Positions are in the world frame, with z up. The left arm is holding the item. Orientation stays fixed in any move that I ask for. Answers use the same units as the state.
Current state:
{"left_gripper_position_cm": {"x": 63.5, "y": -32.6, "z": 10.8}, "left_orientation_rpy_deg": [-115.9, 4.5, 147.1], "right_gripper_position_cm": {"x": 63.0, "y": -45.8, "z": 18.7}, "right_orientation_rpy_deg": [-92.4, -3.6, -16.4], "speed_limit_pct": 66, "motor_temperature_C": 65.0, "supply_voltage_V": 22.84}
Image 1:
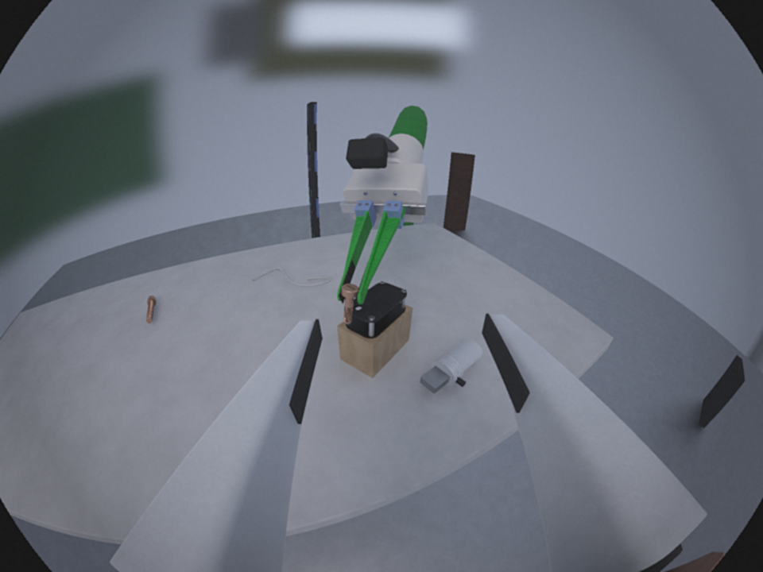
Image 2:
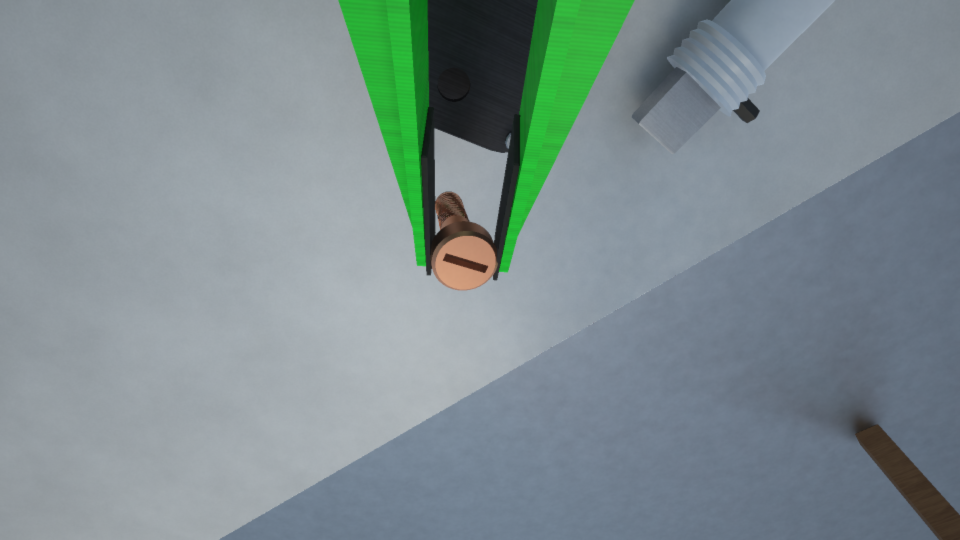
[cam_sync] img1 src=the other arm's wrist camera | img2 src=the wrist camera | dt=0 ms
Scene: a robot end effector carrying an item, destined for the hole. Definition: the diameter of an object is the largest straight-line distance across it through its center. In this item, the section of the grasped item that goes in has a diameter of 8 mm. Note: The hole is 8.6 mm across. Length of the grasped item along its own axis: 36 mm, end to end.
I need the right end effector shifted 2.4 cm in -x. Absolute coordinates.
{"x": 60.6, "y": -45.8, "z": 18.7}
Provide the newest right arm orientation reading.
[-92.4, -3.6, -16.4]
